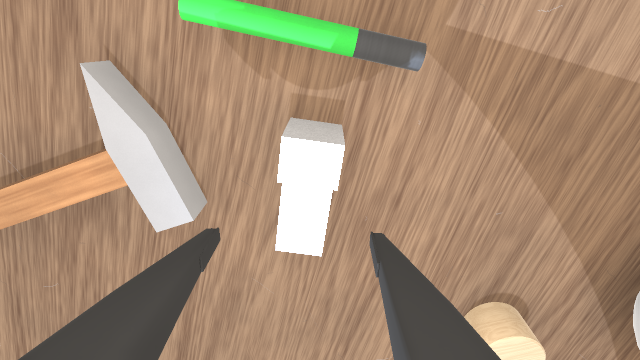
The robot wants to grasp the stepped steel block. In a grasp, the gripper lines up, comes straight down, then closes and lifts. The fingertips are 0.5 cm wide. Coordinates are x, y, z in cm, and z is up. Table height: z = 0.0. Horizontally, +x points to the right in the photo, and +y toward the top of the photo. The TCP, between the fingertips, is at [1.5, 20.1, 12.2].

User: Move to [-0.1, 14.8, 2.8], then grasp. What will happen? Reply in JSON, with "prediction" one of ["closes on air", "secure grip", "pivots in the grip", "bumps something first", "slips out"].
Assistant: {"prediction": "closes on air"}

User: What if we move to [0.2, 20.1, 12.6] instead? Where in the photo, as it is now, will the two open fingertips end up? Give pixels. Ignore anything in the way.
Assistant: [176, 239] and [330, 243]

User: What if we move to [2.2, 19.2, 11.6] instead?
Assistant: [245, 245] and [385, 250]

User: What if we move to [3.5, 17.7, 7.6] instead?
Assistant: [292, 227] and [396, 230]

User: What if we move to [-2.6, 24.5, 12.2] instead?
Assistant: [68, 105] and [240, 109]
